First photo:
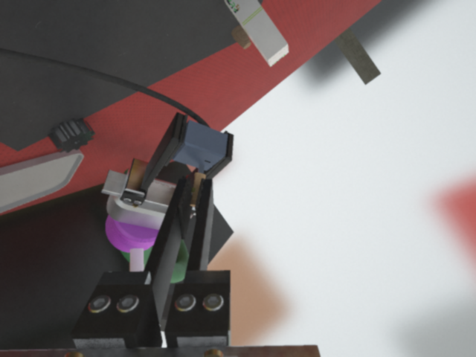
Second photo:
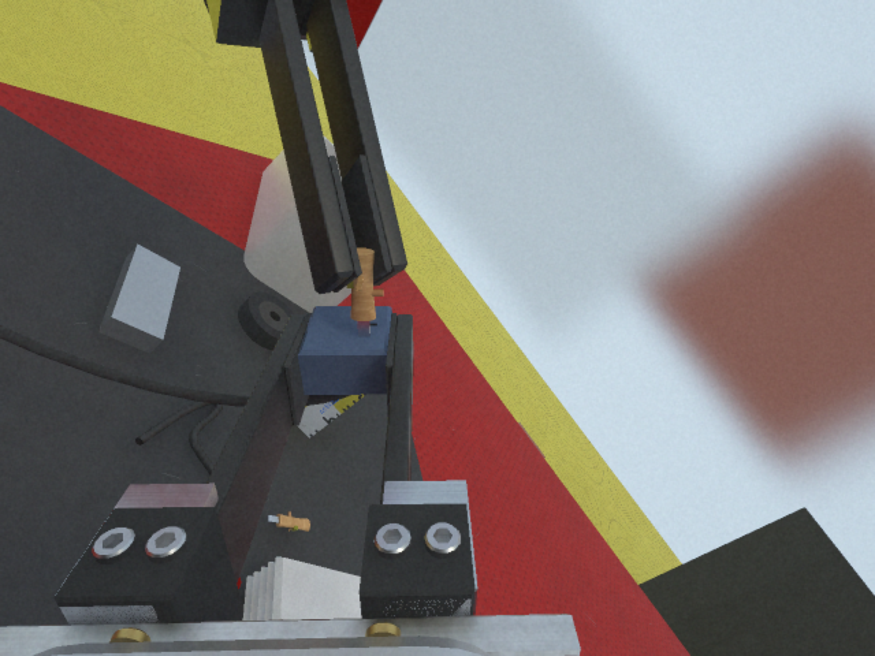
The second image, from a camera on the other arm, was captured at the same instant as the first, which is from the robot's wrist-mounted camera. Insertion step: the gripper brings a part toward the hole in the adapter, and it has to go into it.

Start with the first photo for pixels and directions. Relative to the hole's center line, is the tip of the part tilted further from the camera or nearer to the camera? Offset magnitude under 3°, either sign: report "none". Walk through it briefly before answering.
Tip at (201, 164)
20 mm back along its center line: (197, 194)
If it were straight, that would be at (196, 194)
The difference has a component of 0.1 px further from the camera
At about 0.55 px/mm, that's 0.1 / 0.55 = 0.2 mm
Its back end leans asin(0.2 / 20) = 1° that way, so its tip points nearer to the camera
Final answer: none
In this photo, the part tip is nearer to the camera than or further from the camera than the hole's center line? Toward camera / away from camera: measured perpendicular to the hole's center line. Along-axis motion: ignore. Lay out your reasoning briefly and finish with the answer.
The first photo: tip at (201, 164), hole at (207, 161)
The second photo: tip at (364, 336), hole at (370, 324)
Let g be the gap along the axis, d the offset away from the first photo's camera, and s the offset to the right in the first photo
s ≈ -3.3 mm
In the first photo it looks 2.8 mm out along the axis: 0.89 g + 0.45 d = 2.8
In the second photo it looks -3.3 mm out along the axis: 0.83 g - 0.54 d + 0.11 s = -3.3
Solving: g = 0.2 mm, d = 5.8 mm
Final answer: further
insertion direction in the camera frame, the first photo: [0.10, -0.91, 0.41]
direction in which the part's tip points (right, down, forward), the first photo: [0.08, -0.91, 0.40]
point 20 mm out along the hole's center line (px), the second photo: (366, 265)
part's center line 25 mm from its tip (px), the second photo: (360, 259)
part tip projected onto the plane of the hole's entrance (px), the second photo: (364, 336)
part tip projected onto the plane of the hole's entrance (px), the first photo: (201, 164)
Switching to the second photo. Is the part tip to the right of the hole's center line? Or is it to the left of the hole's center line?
left
